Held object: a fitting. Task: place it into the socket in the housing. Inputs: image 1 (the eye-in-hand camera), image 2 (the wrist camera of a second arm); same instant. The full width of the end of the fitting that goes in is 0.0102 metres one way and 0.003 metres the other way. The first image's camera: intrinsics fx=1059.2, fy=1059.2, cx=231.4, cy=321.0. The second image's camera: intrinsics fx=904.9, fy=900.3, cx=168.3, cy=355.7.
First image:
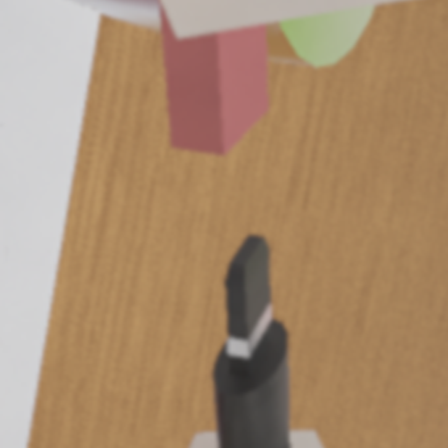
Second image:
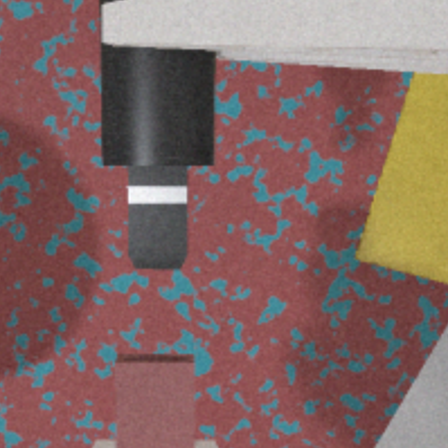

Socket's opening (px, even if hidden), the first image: [221, 128]
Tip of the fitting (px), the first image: [246, 249]
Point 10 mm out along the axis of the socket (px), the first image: [224, 197]
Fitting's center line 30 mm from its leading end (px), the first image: [253, 418]
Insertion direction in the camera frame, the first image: [-0.04, -0.82, -0.57]
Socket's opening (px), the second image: [155, 357]
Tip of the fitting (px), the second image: [158, 268]
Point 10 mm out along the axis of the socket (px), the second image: [155, 304]
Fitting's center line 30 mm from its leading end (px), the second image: [157, 92]
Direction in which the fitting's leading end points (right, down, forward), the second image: [0.00, 0.98, 0.22]
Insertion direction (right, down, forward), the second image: [0.00, 0.98, 0.22]
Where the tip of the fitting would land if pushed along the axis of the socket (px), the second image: [158, 361]
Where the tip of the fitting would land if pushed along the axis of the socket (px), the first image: [242, 133]
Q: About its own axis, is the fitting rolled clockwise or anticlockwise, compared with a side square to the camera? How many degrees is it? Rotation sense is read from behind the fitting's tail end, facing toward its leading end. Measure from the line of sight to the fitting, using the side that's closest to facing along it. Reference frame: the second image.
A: Clockwise, 5 deg
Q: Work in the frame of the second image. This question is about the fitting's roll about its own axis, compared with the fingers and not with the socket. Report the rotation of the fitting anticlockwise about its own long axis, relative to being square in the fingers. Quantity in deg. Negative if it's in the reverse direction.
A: 19
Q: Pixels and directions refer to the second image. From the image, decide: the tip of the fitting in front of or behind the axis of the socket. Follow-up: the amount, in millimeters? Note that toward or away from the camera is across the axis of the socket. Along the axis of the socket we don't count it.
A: In front, 3 mm
